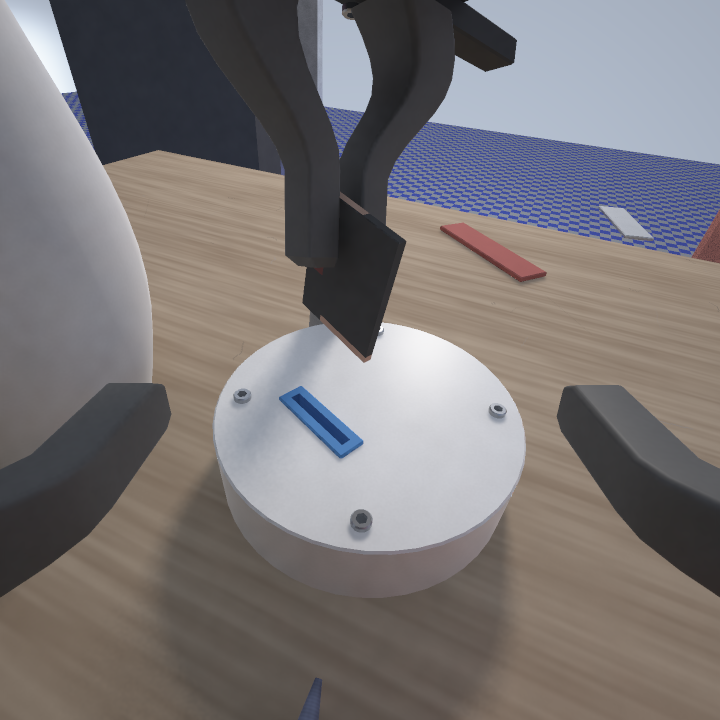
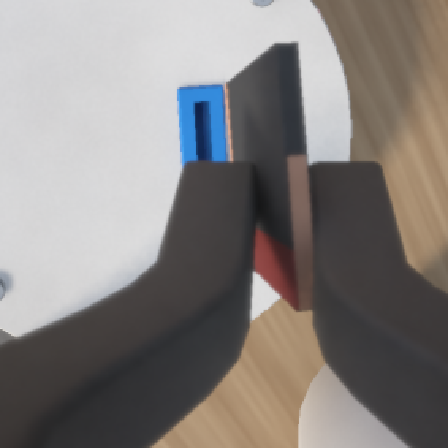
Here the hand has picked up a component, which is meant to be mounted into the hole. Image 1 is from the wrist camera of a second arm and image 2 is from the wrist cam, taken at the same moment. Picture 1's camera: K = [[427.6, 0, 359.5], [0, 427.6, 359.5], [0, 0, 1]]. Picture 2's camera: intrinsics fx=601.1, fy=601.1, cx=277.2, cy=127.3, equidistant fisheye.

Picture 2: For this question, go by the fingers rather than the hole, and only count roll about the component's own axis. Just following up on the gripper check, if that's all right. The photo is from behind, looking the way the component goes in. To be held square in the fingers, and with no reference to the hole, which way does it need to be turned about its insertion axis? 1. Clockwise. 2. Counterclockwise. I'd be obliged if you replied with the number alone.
1

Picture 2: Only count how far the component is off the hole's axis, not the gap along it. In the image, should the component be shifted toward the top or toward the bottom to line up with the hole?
Toward the bottom

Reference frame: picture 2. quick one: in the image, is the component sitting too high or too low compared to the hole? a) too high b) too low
a

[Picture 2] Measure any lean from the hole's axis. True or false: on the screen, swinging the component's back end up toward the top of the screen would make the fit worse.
True
